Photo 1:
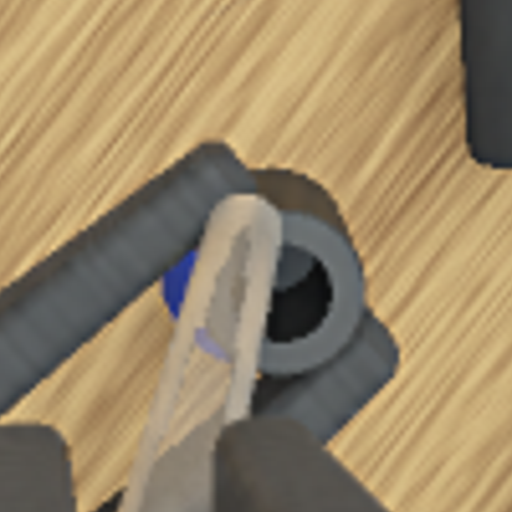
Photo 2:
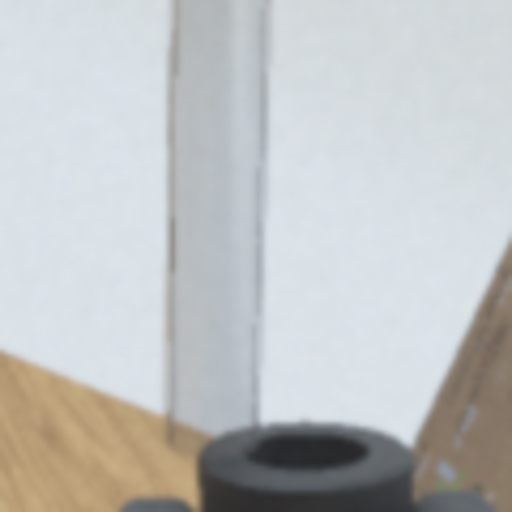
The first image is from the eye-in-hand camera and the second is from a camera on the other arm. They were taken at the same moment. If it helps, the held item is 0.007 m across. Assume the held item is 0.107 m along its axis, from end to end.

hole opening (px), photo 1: (281, 293)
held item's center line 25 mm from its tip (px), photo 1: (226, 304)
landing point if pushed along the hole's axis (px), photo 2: (211, 447)
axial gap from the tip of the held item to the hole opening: 1 mm
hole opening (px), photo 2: (305, 451)

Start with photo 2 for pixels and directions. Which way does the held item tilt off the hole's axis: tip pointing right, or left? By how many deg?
1.9° left
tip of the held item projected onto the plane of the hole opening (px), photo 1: (244, 229)
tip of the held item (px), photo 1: (244, 230)
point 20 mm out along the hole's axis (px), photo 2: (305, 177)

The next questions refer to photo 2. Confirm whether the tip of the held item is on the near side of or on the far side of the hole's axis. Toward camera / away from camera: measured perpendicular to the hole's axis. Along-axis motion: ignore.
far side

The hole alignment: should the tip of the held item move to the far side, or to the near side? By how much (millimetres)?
1 mm to the near side
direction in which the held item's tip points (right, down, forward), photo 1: [0.15, -0.26, 0.95]

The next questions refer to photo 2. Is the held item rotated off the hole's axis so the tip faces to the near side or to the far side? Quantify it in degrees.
7.4° to the far side

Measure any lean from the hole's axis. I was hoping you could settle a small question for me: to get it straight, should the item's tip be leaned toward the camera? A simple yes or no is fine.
Yes
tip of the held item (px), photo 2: (211, 439)
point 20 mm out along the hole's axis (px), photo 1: (289, 331)

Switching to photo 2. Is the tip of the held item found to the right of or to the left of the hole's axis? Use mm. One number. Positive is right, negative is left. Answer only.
-7
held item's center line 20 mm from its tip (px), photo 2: (216, 176)
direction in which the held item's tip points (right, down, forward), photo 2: [-0.02, 0.92, 0.38]
